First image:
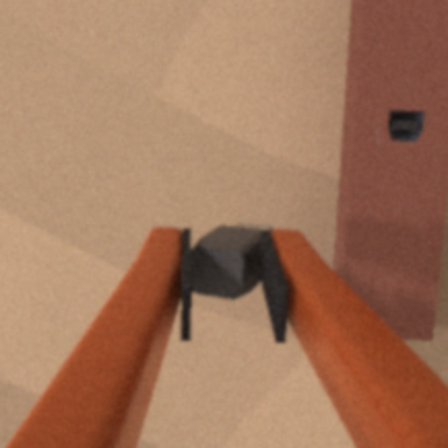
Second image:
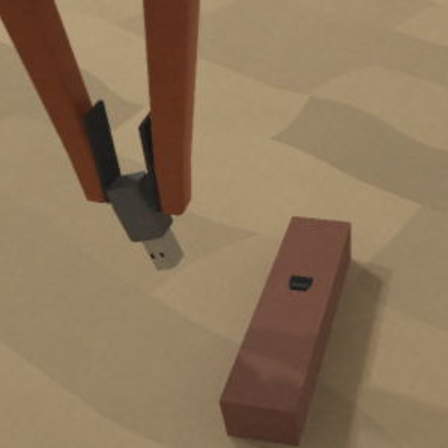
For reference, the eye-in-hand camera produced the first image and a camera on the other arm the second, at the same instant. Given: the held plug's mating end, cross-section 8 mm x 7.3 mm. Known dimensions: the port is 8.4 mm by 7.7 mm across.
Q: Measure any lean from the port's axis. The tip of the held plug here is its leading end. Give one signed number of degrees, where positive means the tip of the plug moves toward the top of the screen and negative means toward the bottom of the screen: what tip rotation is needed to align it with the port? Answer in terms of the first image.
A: 5

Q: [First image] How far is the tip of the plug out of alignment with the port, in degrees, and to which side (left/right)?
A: 16 degrees, right

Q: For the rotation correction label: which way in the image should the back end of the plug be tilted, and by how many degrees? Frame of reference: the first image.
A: Right, 16°

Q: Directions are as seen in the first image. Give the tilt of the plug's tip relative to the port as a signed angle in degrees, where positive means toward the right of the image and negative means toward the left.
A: +16°

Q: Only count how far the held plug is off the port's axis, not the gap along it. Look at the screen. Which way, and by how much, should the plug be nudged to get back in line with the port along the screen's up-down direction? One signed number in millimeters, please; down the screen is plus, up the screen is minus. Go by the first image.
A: -22.6 mm

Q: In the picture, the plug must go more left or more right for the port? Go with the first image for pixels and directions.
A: More right
